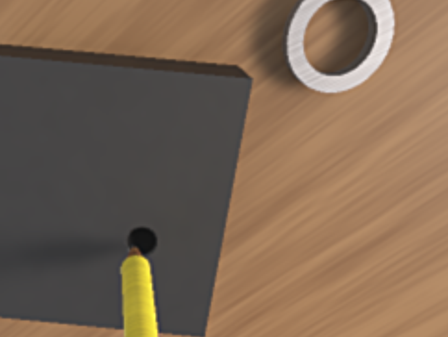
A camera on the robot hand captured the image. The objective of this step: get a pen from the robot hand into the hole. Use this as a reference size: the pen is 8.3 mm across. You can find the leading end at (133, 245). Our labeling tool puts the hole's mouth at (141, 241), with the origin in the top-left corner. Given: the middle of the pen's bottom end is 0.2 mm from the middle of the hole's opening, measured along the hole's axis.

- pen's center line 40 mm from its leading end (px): (139, 316)
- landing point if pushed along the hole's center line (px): (133, 245)
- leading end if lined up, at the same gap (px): (141, 242)
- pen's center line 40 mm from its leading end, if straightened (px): (130, 301)
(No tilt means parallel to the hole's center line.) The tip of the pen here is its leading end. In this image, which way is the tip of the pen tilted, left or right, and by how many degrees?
Left, 4 degrees
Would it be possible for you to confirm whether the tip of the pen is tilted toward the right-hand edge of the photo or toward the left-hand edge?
It is tilted toward the left-hand edge.
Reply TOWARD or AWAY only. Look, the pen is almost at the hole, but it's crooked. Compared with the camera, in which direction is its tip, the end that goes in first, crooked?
TOWARD
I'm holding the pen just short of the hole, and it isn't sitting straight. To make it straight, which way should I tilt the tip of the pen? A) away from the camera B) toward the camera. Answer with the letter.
A
